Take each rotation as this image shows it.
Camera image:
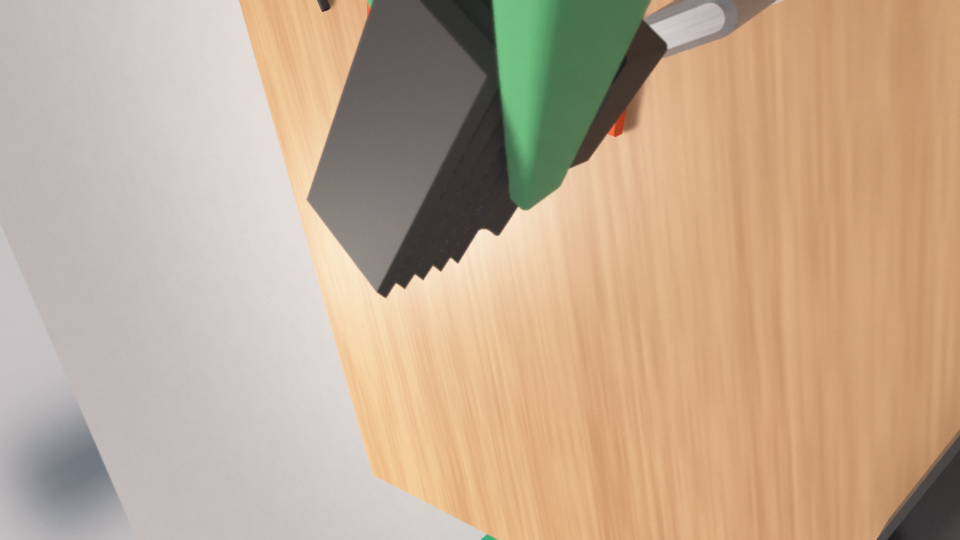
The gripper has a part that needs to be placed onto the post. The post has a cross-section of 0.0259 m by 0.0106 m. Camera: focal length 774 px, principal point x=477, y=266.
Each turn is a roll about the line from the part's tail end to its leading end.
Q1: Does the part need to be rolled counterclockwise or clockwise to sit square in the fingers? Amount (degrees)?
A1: counterclockwise, 6°
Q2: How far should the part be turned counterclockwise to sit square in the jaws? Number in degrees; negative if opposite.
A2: 6
